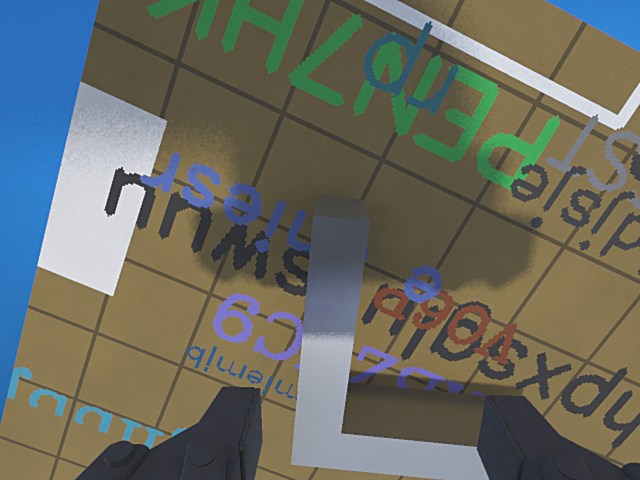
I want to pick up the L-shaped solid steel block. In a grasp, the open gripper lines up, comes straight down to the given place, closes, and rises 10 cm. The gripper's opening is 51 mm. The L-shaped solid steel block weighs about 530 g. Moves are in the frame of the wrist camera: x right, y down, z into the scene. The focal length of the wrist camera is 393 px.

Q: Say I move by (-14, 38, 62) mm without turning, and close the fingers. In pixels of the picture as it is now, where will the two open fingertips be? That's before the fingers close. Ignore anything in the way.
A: (248, 442) and (378, 447)

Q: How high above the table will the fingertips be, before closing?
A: 11 mm

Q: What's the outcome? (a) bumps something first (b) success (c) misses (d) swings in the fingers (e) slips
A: a
